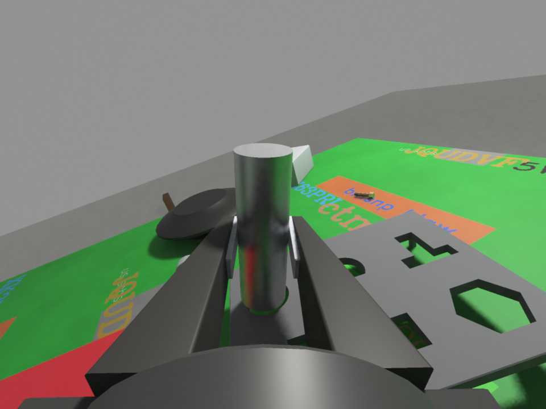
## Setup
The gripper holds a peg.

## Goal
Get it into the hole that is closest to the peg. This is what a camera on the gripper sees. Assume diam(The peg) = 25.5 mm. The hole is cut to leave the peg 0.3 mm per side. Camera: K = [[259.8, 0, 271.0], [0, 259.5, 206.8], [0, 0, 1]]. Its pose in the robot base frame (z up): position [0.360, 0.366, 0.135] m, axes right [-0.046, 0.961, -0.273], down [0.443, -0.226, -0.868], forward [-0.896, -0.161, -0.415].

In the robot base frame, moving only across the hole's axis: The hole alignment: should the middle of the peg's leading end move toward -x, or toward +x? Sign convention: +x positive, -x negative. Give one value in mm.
-3

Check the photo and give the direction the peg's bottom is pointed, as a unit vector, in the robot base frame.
[0.00, -0.29, -0.96]

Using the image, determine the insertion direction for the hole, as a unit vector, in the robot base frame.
[0.00, 0.00, -1.00]

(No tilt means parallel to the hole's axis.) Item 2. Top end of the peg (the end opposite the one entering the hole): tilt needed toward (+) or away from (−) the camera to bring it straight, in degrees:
-6°

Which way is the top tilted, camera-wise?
Toward the camera.

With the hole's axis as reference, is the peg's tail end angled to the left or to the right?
right

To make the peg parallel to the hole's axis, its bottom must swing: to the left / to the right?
right

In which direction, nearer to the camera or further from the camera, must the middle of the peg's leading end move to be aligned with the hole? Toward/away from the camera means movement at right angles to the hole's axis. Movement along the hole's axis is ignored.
further

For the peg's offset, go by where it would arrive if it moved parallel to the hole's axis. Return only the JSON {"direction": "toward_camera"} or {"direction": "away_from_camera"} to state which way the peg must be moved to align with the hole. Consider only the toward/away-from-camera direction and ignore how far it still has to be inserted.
{"direction": "away_from_camera"}
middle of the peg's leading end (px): (263, 293)
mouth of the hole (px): (267, 296)
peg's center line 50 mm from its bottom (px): (263, 216)
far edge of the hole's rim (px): (262, 283)
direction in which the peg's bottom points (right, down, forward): [-0.02, 0.90, 0.44]
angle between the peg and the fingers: 90 degrees
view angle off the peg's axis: 45 degrees
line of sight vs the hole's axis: 48 degrees
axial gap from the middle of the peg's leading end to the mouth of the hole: 6 mm
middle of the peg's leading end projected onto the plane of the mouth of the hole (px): (265, 300)
